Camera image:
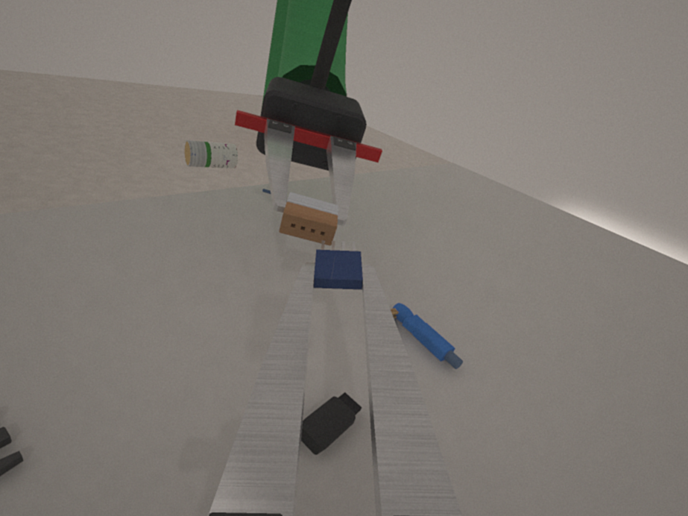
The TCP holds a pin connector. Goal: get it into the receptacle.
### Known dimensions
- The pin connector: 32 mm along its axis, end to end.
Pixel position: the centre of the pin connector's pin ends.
(338, 242)
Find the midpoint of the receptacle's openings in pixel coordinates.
(307, 229)
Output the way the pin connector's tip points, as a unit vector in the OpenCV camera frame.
[0.00, -0.60, 0.80]
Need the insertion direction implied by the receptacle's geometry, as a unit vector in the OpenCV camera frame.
[0.03, -0.58, 0.82]
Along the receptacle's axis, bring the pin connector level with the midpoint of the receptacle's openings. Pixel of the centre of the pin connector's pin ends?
(338, 240)
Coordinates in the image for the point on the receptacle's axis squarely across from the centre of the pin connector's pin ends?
(307, 231)
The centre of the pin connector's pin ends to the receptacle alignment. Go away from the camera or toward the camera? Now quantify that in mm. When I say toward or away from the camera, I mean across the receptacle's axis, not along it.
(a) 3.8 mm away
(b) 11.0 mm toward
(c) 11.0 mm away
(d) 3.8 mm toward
d
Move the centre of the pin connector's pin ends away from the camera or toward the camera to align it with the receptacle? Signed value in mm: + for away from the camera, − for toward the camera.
-3.8
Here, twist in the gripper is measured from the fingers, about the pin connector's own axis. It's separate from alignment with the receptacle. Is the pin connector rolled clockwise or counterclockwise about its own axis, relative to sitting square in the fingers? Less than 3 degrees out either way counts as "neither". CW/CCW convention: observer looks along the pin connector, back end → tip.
neither
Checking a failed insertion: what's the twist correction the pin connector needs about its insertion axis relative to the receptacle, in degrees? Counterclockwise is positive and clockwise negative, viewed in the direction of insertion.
-14°
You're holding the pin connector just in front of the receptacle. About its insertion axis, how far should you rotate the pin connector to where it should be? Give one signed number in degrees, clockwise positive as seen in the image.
+14°
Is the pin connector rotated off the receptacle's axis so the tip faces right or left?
Left
